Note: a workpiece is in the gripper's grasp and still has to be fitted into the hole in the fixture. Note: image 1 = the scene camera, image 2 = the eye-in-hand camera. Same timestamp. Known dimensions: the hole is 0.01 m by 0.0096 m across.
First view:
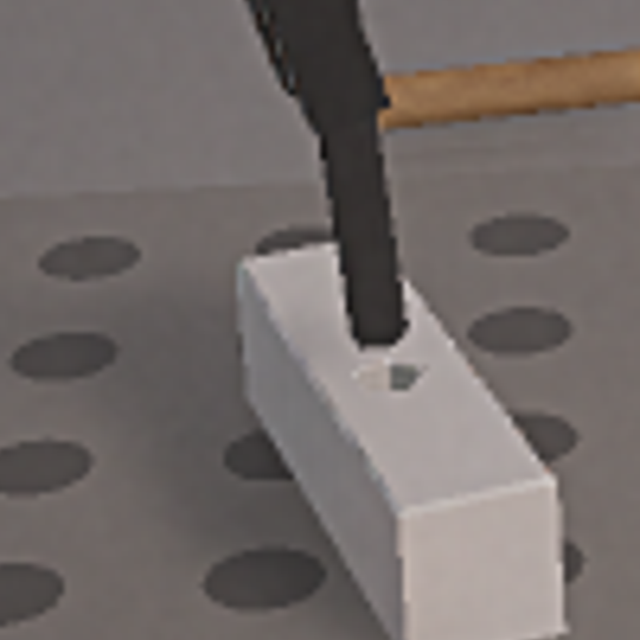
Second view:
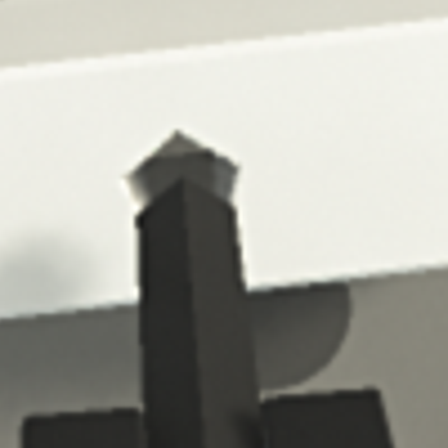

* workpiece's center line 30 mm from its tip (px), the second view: [200, 391]
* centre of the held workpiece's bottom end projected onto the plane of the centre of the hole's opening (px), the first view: [382, 377]
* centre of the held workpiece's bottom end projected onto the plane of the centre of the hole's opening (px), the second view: [183, 199]
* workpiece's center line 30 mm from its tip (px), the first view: [349, 148]
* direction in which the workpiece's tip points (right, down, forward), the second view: [-0.06, -0.52, 0.85]
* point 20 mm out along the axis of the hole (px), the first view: [378, 251]
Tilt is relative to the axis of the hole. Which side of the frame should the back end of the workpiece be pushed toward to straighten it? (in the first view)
Right
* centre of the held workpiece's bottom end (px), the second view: [186, 225]
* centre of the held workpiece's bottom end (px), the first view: [379, 336]
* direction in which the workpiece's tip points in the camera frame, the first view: [0.10, 0.91, 0.39]
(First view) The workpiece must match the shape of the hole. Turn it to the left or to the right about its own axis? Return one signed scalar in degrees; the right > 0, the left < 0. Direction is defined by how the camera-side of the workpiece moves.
2
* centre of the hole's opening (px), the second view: [183, 191]
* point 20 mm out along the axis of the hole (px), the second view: [193, 274]
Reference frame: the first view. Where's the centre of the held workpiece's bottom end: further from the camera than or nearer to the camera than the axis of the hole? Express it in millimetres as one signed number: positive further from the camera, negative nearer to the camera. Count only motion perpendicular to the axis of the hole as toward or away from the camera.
0
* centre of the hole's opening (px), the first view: [387, 376]
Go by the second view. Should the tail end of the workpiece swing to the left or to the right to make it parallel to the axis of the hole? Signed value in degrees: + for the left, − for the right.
-1
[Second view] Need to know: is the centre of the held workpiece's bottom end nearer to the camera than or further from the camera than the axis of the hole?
further
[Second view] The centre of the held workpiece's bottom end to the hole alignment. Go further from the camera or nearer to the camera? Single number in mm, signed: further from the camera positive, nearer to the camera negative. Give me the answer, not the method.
-1
